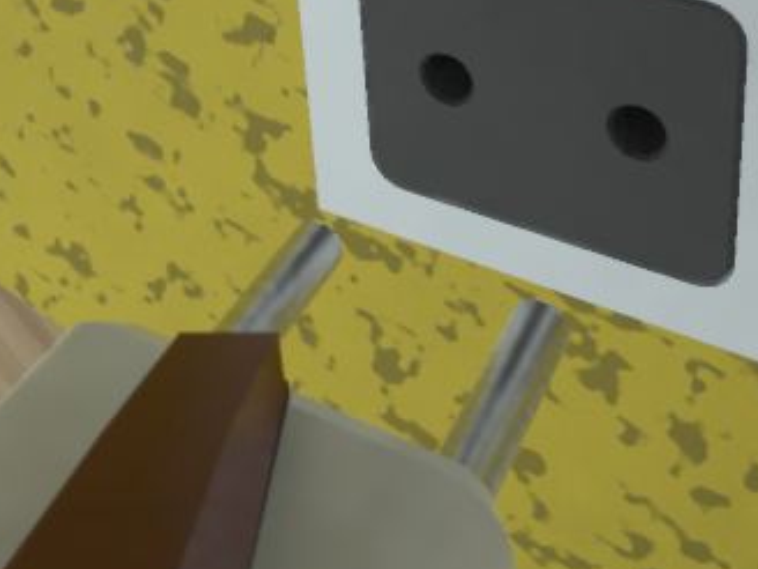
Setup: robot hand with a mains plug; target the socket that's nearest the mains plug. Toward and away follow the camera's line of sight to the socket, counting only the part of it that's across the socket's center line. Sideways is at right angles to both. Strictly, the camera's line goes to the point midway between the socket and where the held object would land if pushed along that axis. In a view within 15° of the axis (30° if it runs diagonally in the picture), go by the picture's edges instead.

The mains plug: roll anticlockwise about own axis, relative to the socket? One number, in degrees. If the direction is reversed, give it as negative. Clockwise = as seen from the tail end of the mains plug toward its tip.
0
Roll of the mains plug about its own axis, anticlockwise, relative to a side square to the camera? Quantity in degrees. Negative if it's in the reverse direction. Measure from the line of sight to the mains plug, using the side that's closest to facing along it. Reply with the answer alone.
+27
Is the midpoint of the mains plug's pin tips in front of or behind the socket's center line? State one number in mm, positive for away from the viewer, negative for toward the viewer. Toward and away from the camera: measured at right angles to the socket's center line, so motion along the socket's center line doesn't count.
+0.3
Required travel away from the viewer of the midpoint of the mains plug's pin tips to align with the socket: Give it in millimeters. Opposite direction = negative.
-0.3
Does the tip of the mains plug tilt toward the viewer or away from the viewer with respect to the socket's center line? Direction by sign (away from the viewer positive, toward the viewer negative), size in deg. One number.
0
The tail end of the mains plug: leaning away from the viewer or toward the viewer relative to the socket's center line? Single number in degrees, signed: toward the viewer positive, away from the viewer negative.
0
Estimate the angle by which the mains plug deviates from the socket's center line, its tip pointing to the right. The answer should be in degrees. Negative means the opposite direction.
0
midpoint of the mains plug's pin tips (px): [429, 277]
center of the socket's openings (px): [538, 105]
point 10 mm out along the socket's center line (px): [491, 178]
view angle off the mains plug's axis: 54°
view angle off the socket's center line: 44°
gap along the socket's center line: 20.9 mm
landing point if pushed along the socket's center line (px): [538, 107]
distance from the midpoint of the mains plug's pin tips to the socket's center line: 0.3 mm
